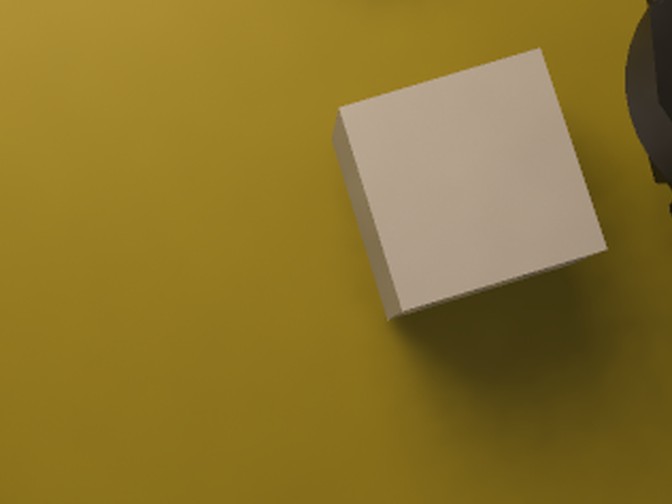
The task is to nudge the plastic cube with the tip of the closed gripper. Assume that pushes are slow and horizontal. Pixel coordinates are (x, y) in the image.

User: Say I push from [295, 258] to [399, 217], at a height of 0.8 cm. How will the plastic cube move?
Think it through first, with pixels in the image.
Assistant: In the image, it goes mostly right.
The center of mass is at [460, 190]. Projected to the push's height, it's at [452, 198].
The push's line passes through the center of mass.
Pushing right, through the center of mass, slides it with almost no turn.
Answer: It slides along with almost no turn.
